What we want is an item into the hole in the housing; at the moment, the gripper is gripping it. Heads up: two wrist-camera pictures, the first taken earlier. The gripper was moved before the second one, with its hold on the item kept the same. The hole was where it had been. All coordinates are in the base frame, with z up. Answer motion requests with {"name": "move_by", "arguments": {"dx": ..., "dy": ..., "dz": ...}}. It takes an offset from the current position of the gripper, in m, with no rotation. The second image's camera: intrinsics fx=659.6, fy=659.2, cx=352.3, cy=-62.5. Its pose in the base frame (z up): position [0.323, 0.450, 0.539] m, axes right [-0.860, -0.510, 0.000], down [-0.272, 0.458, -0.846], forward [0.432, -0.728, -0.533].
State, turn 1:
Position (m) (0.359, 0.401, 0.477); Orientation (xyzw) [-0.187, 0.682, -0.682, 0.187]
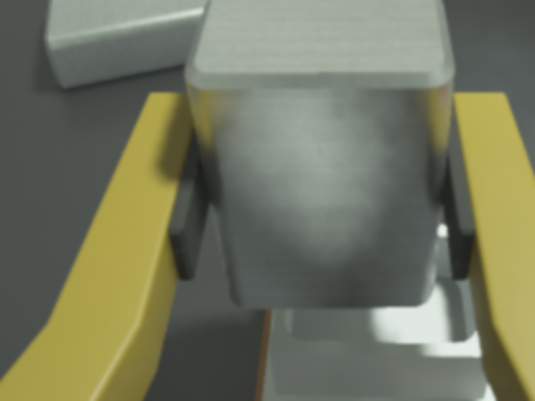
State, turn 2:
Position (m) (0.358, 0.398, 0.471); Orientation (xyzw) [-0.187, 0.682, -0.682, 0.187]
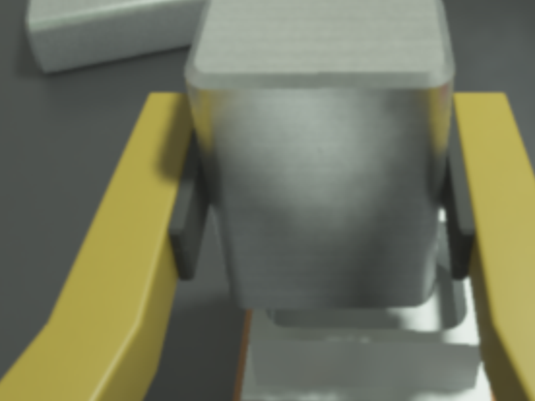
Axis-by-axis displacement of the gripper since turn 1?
(-0.001, -0.003, -0.006)
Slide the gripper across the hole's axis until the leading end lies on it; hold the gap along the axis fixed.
{"name": "move_by", "arguments": {"dx": -0.005, "dy": -0.003, "dz": 0.000}}
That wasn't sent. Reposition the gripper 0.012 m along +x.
{"name": "move_by", "arguments": {"dx": 0.012, "dy": 0.000, "dz": 0.000}}
